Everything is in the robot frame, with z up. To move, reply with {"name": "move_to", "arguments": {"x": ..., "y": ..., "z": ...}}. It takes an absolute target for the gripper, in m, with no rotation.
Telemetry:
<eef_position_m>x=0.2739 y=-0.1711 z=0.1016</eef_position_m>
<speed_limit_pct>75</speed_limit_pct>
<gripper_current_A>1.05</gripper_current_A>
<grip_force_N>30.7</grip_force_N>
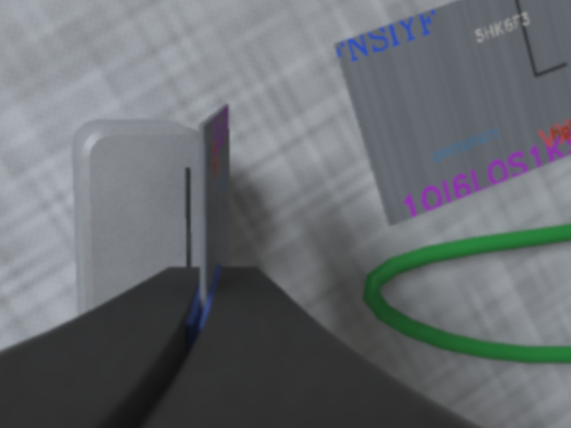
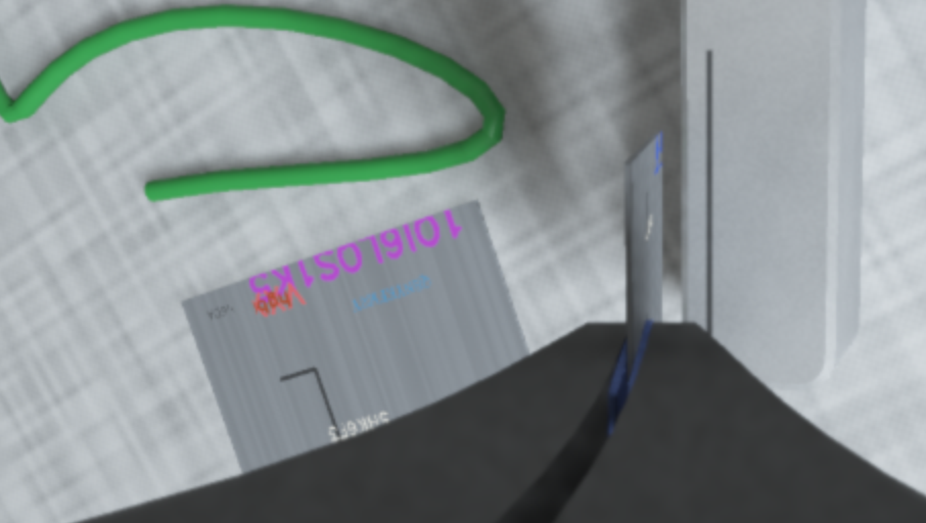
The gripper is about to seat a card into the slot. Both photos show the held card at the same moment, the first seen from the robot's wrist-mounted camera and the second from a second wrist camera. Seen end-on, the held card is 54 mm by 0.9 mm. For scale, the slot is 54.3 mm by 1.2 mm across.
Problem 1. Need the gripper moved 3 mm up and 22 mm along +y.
{"name": "move_to", "arguments": {"x": 0.2739, "y": -0.1491, "z": 0.1046}}

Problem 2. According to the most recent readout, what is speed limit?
75%
